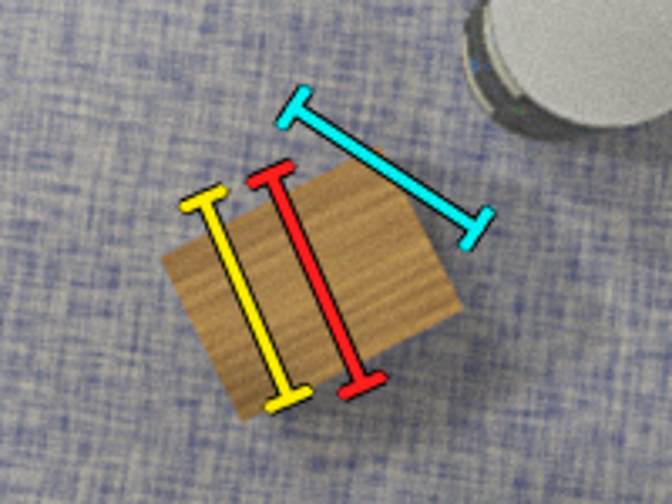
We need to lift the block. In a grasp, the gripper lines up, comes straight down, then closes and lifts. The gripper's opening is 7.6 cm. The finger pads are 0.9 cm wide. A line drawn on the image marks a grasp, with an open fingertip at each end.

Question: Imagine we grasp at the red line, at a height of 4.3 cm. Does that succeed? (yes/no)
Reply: yes
